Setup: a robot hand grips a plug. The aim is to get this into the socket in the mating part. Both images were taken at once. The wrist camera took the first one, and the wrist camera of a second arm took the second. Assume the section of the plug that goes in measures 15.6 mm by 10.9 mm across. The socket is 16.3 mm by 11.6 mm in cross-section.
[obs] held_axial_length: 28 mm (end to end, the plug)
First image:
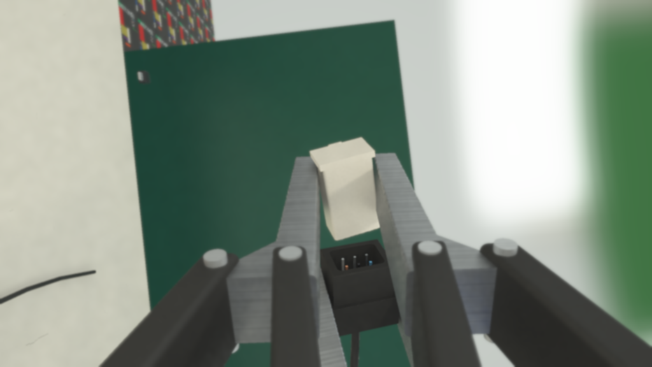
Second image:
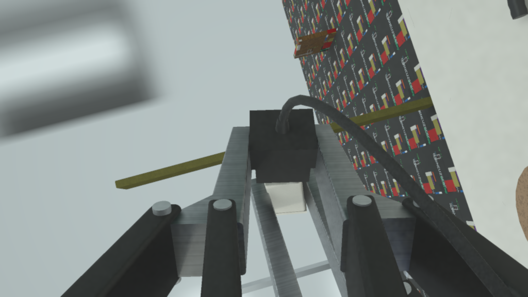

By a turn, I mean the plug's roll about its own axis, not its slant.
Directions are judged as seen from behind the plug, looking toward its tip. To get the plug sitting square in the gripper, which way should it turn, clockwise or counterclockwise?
clockwise
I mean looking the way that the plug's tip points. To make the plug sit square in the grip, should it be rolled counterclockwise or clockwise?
clockwise
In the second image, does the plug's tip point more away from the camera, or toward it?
toward
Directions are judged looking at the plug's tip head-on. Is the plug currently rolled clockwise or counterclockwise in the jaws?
clockwise
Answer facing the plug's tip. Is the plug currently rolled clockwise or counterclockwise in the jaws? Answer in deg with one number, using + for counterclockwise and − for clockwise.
-16
